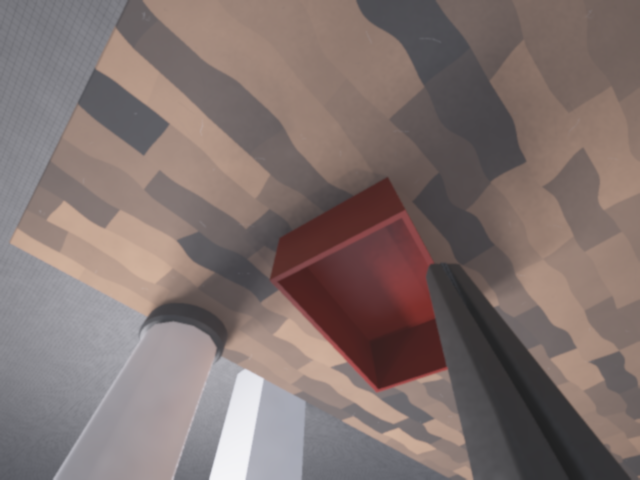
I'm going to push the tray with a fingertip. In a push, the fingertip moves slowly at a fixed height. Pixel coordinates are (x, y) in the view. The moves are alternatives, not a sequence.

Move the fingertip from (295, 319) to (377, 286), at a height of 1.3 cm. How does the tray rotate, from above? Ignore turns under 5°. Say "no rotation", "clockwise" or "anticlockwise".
no rotation

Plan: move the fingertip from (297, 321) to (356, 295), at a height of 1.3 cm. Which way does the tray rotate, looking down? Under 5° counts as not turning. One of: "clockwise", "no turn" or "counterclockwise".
no turn

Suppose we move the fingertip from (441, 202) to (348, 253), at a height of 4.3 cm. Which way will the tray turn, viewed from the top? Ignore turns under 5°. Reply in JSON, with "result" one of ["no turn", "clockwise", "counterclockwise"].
{"result": "counterclockwise"}

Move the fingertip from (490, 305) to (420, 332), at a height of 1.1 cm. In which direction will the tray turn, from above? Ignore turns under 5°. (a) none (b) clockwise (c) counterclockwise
b

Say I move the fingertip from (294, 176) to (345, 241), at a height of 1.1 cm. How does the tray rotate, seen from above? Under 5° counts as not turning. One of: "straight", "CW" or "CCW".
straight
